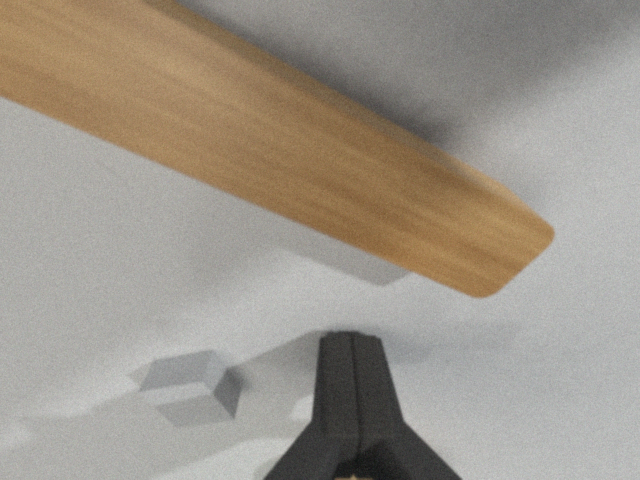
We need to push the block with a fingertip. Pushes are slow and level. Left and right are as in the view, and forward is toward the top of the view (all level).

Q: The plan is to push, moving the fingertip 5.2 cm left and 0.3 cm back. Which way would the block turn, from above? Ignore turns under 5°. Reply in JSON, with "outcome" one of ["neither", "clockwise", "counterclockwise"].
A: {"outcome": "counterclockwise"}

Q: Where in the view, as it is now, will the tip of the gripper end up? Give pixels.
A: [198, 364]
